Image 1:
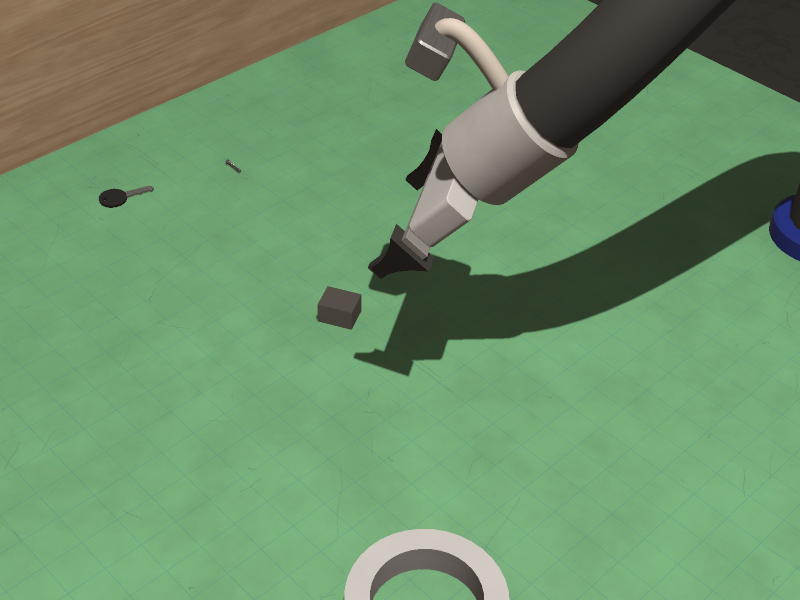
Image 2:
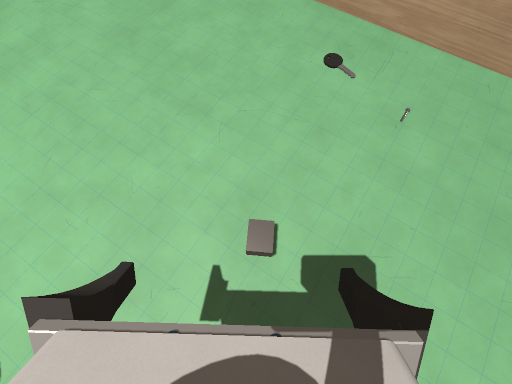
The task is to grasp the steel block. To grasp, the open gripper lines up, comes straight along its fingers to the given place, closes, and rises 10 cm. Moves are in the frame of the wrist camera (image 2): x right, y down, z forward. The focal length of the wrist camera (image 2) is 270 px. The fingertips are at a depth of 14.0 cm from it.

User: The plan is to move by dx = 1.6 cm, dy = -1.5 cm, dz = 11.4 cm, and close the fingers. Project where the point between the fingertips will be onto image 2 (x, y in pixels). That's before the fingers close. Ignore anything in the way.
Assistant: (262, 223)

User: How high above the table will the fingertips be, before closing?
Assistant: 2.3 cm

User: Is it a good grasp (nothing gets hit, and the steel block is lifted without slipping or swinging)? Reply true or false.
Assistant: false
